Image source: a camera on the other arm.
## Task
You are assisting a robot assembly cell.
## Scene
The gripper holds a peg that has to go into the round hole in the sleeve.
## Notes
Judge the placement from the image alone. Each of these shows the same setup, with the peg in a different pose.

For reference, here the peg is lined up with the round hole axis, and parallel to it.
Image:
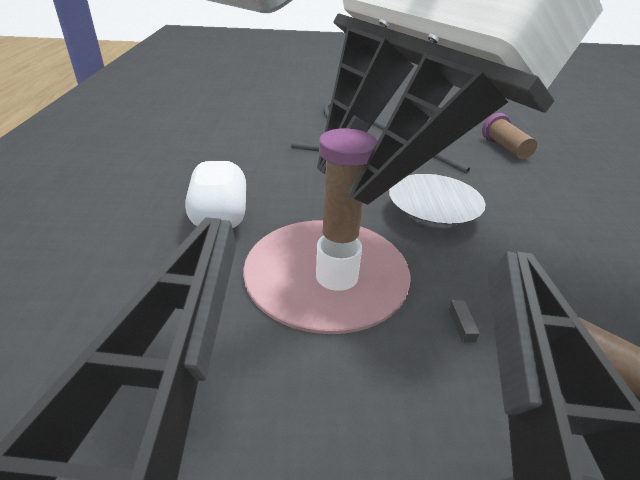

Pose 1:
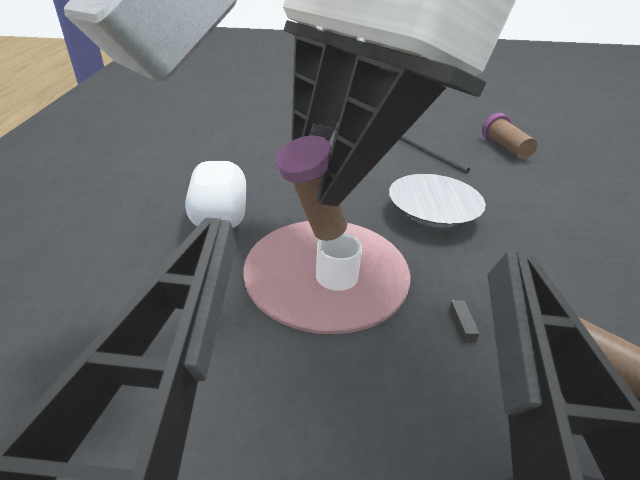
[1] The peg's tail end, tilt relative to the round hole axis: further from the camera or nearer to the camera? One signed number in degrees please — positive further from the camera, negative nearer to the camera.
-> -12

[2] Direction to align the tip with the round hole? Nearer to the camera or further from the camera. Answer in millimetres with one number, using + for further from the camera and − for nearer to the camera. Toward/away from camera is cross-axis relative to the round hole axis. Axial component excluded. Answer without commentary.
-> -10

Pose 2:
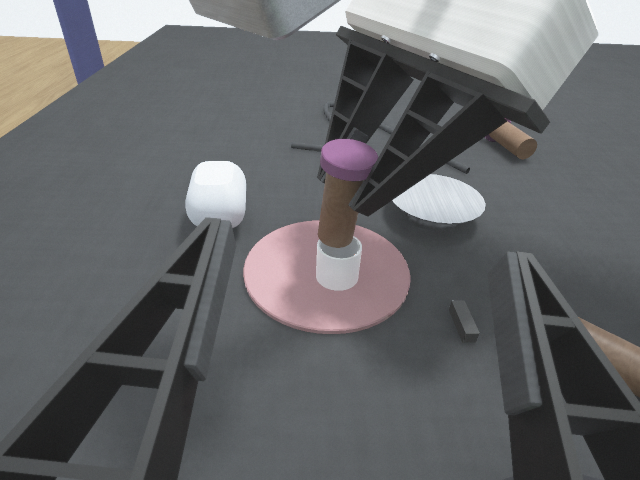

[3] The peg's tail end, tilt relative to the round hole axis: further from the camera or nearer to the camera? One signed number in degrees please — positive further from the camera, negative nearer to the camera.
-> -6

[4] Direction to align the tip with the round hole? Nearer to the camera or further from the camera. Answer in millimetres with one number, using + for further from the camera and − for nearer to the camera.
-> -5

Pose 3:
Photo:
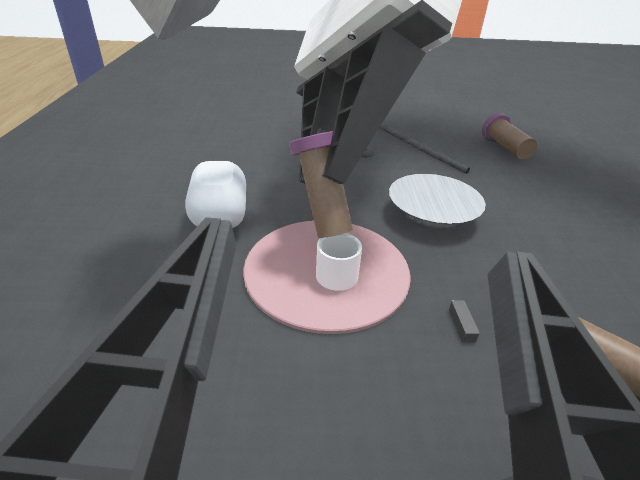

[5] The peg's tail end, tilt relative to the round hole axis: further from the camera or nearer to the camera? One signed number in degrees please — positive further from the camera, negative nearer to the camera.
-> 27

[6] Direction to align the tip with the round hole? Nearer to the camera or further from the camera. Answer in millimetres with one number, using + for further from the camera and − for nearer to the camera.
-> -4

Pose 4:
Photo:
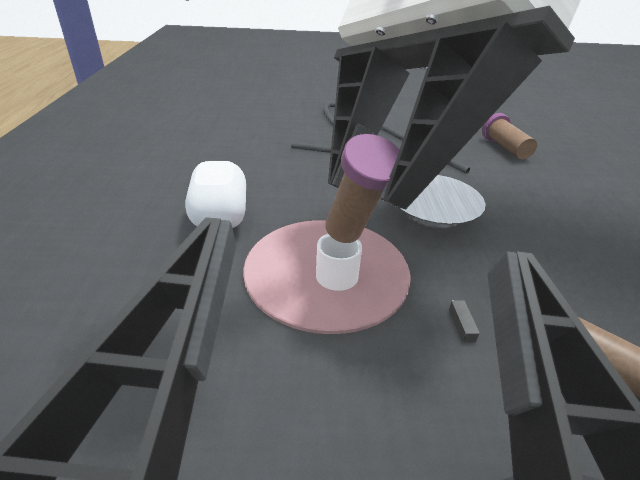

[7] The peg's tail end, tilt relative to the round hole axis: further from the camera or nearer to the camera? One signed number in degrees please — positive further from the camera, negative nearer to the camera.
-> -18

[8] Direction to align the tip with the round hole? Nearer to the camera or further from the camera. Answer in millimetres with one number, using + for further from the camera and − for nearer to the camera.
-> 3

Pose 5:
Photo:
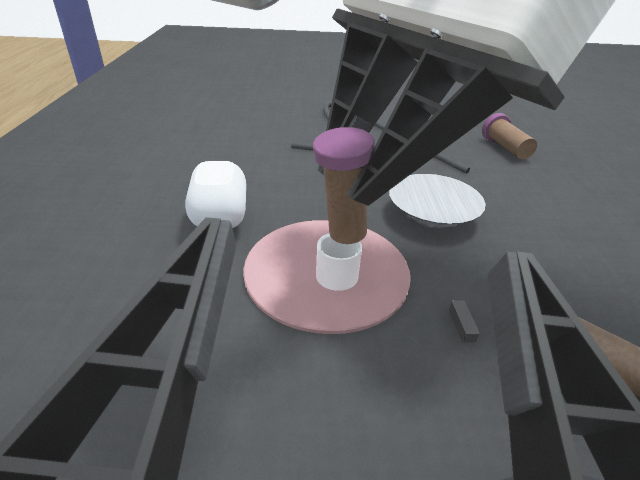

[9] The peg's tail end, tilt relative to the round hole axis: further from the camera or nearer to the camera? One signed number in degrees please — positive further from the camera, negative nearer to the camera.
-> -6

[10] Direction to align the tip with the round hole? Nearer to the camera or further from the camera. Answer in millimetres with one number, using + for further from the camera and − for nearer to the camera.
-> 4

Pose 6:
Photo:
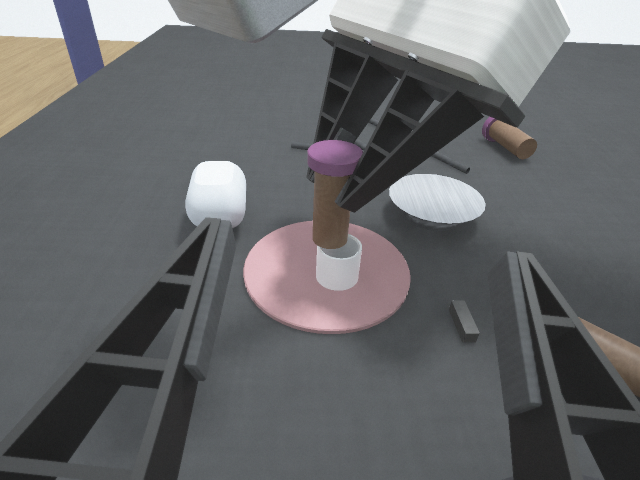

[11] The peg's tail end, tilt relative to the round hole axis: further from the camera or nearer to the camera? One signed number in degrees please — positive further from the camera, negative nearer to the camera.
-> 0

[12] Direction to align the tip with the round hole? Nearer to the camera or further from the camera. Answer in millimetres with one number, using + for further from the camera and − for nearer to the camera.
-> -6

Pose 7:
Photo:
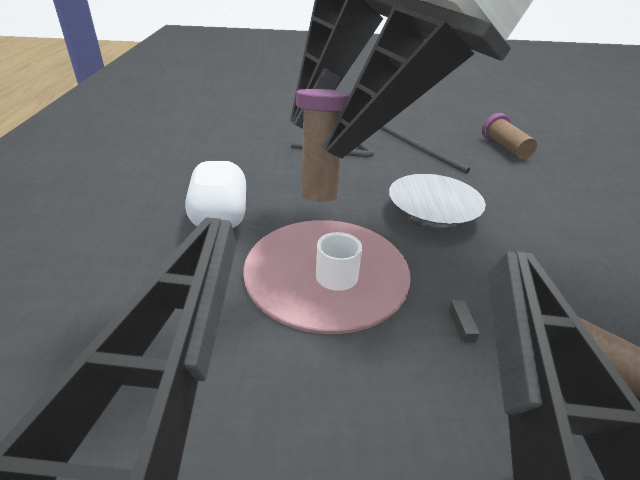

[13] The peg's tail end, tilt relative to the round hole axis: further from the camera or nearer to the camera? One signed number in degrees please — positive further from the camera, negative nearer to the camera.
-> 11

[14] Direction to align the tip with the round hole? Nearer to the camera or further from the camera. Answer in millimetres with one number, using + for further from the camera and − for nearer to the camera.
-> -12
